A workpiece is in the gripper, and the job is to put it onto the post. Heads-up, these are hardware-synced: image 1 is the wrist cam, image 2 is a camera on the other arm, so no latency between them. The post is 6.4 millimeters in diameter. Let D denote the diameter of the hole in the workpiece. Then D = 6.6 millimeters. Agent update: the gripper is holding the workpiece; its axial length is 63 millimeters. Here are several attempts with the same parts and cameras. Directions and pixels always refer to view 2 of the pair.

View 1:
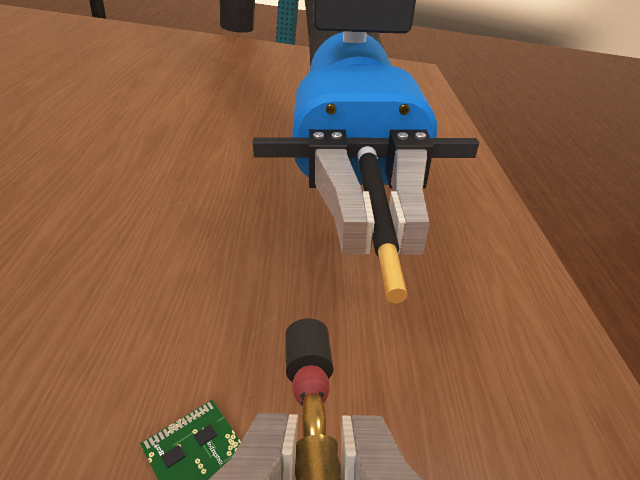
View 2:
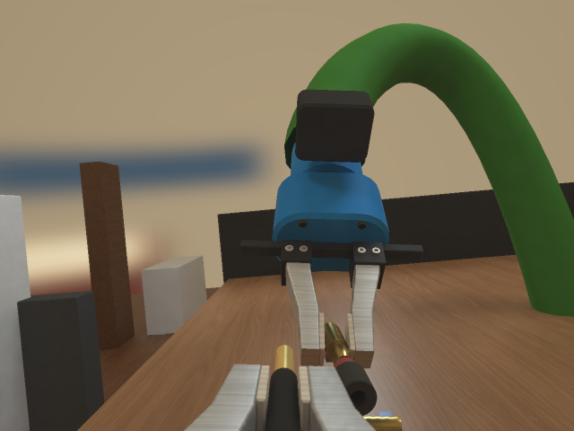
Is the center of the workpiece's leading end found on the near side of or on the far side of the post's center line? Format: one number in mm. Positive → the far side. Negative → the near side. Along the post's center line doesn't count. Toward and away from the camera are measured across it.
22.0

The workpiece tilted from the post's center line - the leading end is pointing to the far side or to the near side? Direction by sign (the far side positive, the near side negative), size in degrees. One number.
4.8

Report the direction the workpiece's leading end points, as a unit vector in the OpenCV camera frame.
[0.06, 0.10, -0.99]

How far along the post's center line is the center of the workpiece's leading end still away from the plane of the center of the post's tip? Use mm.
0.8 mm

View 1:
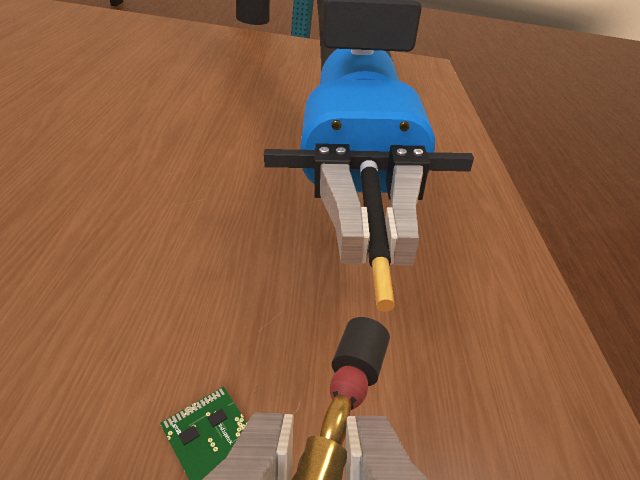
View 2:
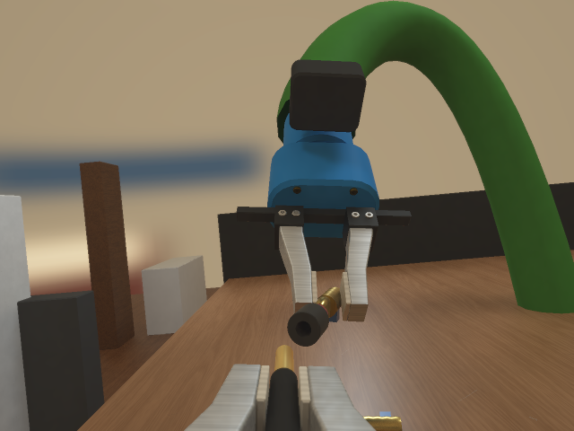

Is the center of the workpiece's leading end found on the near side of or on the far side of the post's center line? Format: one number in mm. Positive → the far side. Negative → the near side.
-3.8

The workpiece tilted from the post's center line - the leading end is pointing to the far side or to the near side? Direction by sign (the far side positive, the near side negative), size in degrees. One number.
-1.5

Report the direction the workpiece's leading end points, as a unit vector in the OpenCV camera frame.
[-0.33, 0.01, -0.94]

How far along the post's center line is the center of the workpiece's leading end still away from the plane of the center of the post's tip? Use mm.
14.8 mm
